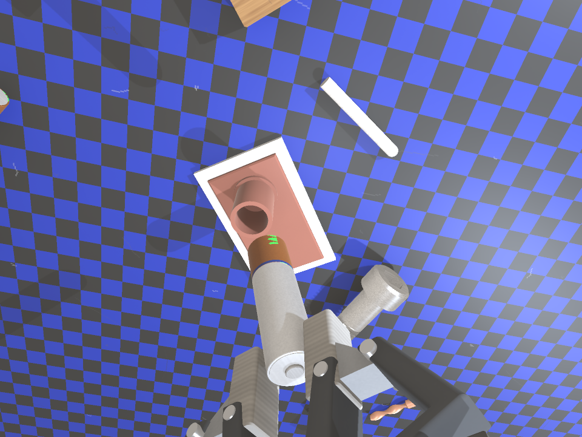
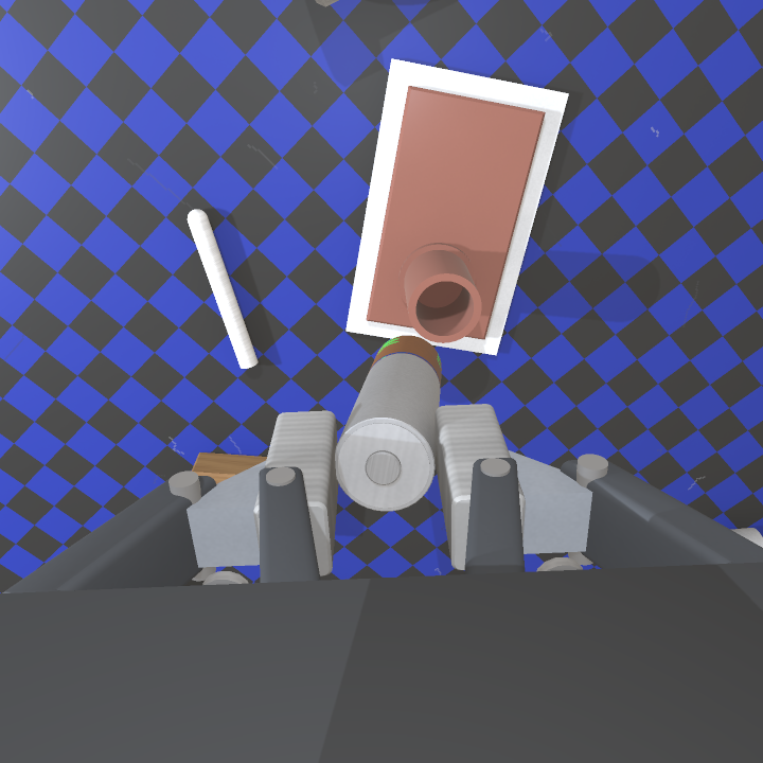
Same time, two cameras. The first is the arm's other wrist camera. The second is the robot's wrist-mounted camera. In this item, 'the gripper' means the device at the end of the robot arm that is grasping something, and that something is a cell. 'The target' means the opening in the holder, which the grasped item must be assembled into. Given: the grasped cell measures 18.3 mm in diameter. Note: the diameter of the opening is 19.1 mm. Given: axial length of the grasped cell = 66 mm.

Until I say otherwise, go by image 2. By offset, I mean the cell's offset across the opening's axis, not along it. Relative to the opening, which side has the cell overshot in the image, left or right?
Left

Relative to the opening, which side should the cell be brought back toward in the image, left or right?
Right

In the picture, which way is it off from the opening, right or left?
left

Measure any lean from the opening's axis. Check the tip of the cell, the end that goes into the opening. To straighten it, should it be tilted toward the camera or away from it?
Toward the camera

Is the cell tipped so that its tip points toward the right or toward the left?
Its tip points toward the right.

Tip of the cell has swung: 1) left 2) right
2
